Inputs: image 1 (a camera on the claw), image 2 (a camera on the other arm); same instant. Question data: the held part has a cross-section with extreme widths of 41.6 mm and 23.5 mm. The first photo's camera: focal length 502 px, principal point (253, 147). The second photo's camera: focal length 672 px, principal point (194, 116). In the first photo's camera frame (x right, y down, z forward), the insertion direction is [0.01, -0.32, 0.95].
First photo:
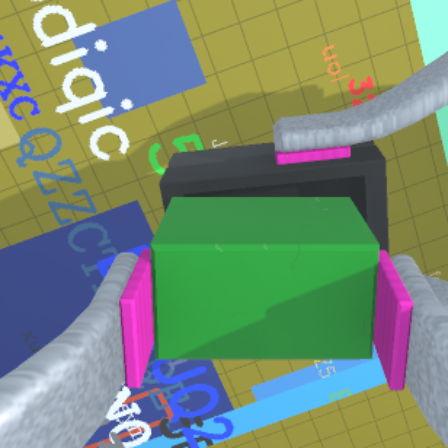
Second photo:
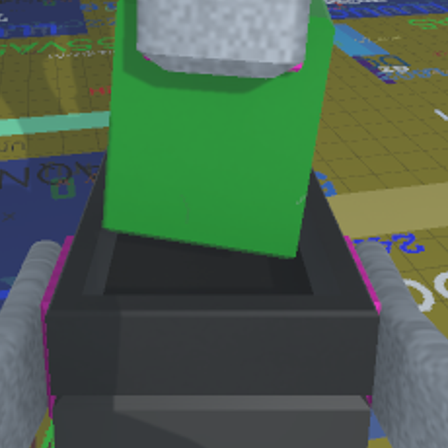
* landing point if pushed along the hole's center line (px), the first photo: (260, 237)
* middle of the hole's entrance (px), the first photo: (278, 239)
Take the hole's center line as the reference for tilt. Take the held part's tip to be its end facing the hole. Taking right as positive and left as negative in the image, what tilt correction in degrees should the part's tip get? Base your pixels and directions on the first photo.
2°
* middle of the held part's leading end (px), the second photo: (213, 178)
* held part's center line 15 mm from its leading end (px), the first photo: (262, 270)
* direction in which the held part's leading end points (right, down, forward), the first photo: [-0.01, -0.22, 0.98]
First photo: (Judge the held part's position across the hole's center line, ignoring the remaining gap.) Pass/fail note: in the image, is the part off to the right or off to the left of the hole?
Off to the left
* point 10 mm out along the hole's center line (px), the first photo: (280, 260)
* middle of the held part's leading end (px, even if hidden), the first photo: (260, 242)
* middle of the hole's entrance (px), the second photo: (207, 205)
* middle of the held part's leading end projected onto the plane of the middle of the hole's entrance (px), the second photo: (213, 193)
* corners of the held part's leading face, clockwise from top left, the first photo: (177, 199), (344, 199), (340, 283), (179, 283)
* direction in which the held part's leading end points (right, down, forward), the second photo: [-0.10, 0.94, 0.33]
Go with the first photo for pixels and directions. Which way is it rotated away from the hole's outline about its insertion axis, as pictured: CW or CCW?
CW
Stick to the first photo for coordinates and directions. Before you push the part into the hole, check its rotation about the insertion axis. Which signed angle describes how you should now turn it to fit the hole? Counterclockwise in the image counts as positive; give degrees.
+7°
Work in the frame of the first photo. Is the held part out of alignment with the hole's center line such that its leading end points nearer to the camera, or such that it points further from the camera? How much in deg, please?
6° further
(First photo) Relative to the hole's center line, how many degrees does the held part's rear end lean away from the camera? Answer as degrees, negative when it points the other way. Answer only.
-6
